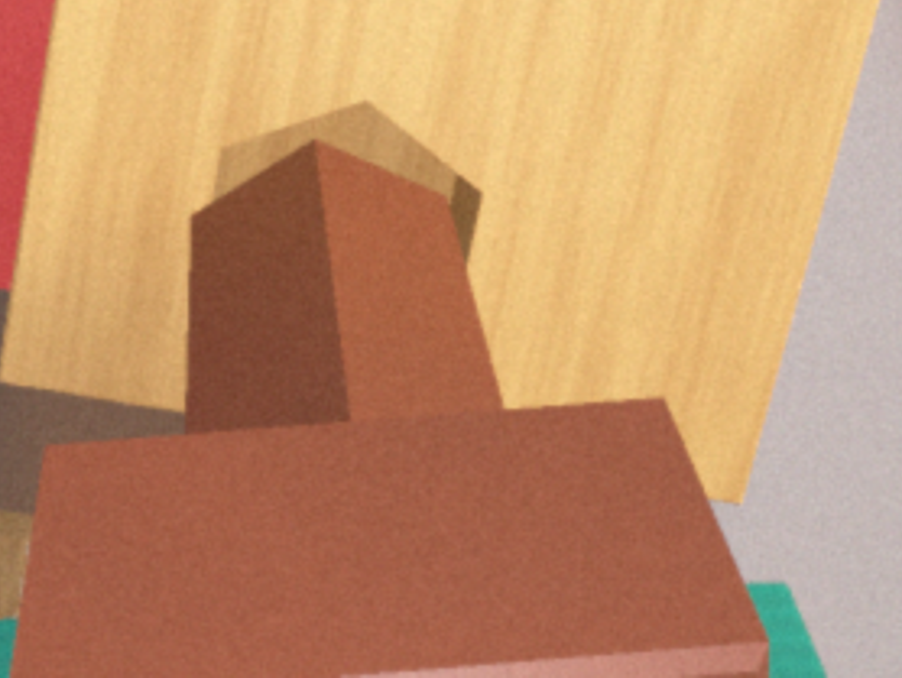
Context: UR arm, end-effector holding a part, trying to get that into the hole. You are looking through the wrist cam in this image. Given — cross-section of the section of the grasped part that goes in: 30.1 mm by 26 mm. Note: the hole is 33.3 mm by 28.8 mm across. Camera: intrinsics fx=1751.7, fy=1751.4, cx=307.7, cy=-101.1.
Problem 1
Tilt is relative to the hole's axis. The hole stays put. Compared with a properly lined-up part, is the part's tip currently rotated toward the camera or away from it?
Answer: The tip is rotated 3.2° toward the camera.
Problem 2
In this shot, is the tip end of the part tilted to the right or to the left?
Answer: It's tilted to the left.
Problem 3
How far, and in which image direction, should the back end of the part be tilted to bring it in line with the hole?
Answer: 3.3° to the left
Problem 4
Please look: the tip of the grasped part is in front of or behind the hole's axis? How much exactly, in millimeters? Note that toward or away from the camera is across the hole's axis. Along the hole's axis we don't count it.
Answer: 1.9 mm in front
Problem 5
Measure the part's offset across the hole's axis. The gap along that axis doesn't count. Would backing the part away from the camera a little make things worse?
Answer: No
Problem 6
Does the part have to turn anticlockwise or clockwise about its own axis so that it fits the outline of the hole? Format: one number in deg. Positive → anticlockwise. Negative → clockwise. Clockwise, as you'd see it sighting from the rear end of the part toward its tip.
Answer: -13.5
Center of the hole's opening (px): (338, 240)
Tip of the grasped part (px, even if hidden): (322, 265)
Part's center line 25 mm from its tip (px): (338, 404)
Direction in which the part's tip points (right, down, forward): [-0.05, -0.30, 0.95]
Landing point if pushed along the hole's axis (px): (322, 224)
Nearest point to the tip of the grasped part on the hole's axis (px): (339, 282)
